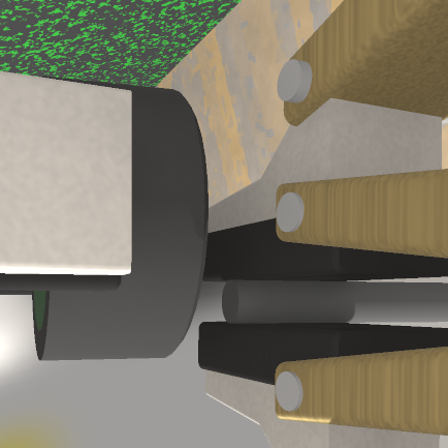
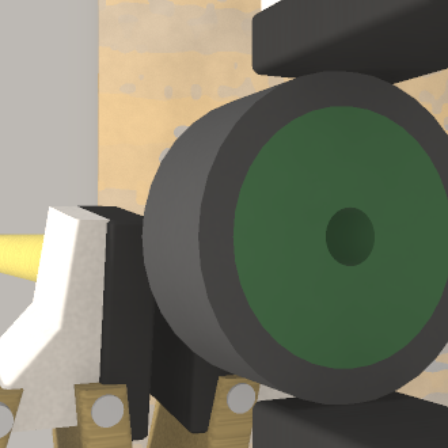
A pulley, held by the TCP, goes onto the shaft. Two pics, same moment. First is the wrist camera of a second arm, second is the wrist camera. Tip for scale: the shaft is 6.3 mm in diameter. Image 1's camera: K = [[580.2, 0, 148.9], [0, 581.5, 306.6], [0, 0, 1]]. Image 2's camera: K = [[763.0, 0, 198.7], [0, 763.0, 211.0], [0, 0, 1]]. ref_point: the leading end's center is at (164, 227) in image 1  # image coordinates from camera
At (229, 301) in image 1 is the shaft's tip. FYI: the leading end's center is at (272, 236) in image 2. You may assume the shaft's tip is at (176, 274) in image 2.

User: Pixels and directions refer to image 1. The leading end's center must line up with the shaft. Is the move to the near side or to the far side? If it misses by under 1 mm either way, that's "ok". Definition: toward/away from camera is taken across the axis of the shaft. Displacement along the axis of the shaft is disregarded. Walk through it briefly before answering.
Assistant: Image 1: leading end at (164, 227), shaft at (229, 301)
Image 2: leading end at (272, 236), shaft at (176, 274)
Let g be the gap along the axis, d the offset away from image 1's camera, and s the offset downward in image 1
s ≈ -10.7 mm
In image 1 it looks 9.8 mm out along the axis: 0.92 g + 0.39 d + 0.03 s = 9.8
In image 2 it looks -6.8 mm across the axis (down is positive): -1.0 d + 0.06 s = -6.8
Solving: g = 8.4 mm, d = 6.2 mm
=> near side

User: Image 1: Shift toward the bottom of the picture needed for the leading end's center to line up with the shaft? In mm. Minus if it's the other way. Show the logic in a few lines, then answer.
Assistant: Leading end at (164, 227), shaft at (229, 301)
Gap along the axis ≈ 8.4 mm
Pushed straight on, it lands at (216, 229)
Its miss has a component of 71.6 px toward the top of the picture
Scale that way ≈ 6.7 px/mm
Offset = 71.6 / 6.7 = 10.7 mm
=> 10.7

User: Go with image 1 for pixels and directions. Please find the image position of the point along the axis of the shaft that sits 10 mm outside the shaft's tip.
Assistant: (164, 301)

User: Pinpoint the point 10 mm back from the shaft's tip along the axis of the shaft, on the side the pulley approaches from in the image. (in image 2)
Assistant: (204, 278)

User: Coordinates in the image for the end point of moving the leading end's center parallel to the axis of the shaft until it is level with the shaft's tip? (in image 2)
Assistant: (244, 236)
